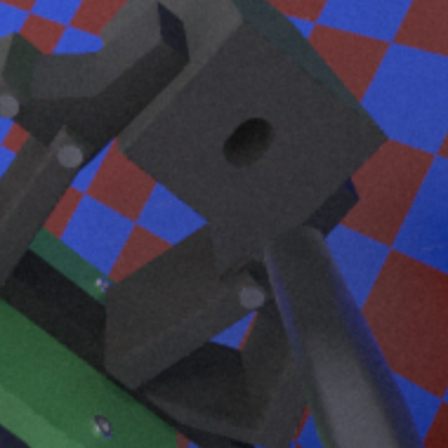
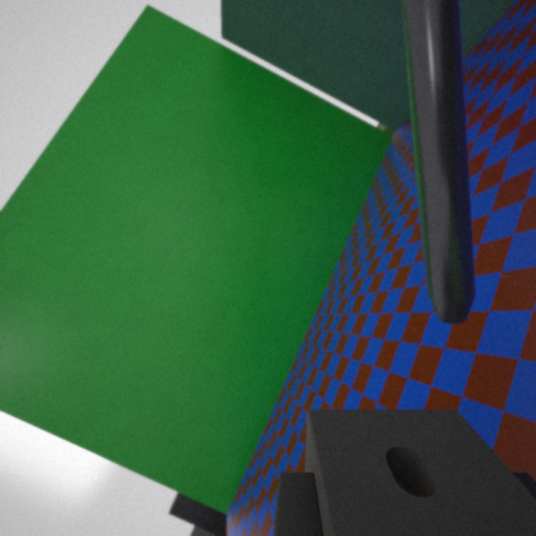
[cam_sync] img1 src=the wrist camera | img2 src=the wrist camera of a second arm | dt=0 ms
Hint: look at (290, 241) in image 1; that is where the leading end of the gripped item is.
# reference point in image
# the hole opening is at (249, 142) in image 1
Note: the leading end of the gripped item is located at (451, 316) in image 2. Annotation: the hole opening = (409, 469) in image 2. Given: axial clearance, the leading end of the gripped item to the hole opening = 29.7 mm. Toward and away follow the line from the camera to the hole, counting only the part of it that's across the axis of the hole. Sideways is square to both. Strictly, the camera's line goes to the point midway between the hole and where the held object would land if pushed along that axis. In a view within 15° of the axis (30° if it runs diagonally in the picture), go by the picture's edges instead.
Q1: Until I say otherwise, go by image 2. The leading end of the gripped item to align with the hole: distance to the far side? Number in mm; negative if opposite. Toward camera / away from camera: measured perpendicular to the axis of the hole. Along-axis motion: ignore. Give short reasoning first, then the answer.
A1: Image 2: leading end at (451, 316), hole at (409, 469)
Image 1: leading end at (290, 241), hole at (249, 142)
Let g be the gap along the axis, d the offset away from image 2's camera, and s the offset to the right in image 2
s ≈ 2.8 mm
In image 2 it looks 21.5 mm out along the axis: 0.74 g + 0.68 d - 0.02 s = 21.5
In image 1 it looks -0.7 mm across the axis (right is positive): 0.99 d - 0.12 s = -0.7
Solving: g = 29.5 mm, d = -0.4 mm
Answer: 0.4
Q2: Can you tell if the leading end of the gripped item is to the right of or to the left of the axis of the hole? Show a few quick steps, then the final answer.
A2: Leading end at (451, 316), hole at (409, 469)
Gap along the axis ≈ 29.7 mm
Pushed straight in, it lands at (427, 478)
Its miss has a component of 19.3 px right
Scale that way ≈ 6.84 px/mm
Offset = 19.3 / 6.84 = 2.8 mm
Answer: right
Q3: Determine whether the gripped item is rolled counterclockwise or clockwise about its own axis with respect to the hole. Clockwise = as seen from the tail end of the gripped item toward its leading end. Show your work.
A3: Across its leading end, its midline runs from (438, 317) to (464, 316)
Matched to the hole, that would run from (439, 318) to (462, 315)
So it's rolled about 20° clockwise
Answer: clockwise
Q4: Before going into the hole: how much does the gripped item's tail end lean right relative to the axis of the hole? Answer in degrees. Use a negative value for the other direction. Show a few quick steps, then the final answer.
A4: Leading end at (451, 316)
30 mm back along its center line: (435, 103)
If it were straight, that would be at (483, 95)
The difference has a component of 47.8 px left
At about 9.1 px/mm, that's 47.8 / 9.1 = 5.3 mm
Its tail end leans asin(5.3 / 30) = 10° that way, so its leading end points right
Answer: -10
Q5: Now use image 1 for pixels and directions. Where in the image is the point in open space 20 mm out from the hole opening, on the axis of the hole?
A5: (273, 194)
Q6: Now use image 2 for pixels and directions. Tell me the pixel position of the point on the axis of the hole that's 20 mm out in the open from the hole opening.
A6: (422, 368)
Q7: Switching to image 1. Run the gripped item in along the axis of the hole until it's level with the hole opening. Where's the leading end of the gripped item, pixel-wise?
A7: (251, 157)
